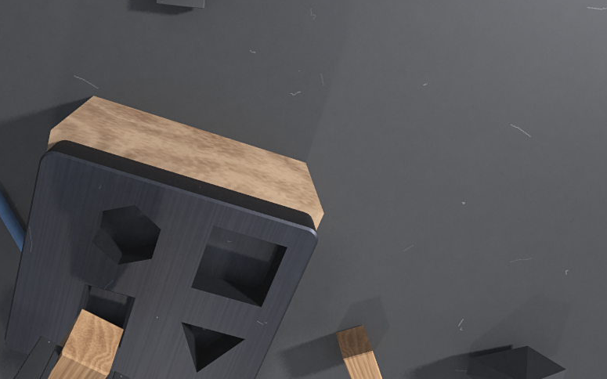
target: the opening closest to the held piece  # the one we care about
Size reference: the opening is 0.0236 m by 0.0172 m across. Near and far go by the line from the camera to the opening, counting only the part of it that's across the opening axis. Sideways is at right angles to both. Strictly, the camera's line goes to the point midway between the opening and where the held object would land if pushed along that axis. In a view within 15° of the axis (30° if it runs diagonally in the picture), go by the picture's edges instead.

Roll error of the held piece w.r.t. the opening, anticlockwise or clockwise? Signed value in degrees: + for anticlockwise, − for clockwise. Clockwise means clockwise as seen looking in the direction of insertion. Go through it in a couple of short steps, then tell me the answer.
Across its leading end, its midline runs from [70, 330] to [107, 348]
Matched to the opening, that would run from [68, 333] to [109, 344]
So it's rolled about 15° clockwise
So: -15
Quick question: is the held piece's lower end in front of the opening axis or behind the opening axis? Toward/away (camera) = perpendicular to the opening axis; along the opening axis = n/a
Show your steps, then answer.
Leading end at [89, 339], opening at [102, 317]
Gap along the axis ≈ 16.0 mm
Pushed straight in, it lands at [101, 308]
Its miss has a component of 7.8 px toward the viewer
Scale that way ≈ 2.05 px/mm
Offset = 7.8 / 2.05 = 3.8 mm
So: in front
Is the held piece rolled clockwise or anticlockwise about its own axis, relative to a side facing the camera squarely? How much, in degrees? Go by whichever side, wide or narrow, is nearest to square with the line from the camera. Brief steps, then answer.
Across its leading end, its midline runs from [70, 330] to [107, 348]
Square to the camera, that would run from [69, 332] to [109, 346]
So it's rolled about 9° clockwise
So: clockwise, 9°
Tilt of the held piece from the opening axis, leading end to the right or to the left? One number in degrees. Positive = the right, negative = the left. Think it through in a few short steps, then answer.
Leading end at [89, 339]
10 mm back along its center line: [79, 361]
If it were straight, that would be at [79, 361]
The difference has a component of 0.0 px to the right
At about 3.01 px/mm, that's 0.0 / 3.01 = 0.0 mm
Its tail end leans asin(0.0 / 10) = 0° that way
So: 0
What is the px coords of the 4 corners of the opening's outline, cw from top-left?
[87, 287], [131, 299], [117, 344], [75, 334]
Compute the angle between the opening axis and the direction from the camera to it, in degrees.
43°
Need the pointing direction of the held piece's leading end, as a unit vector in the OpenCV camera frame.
[0.01, -0.34, 0.94]
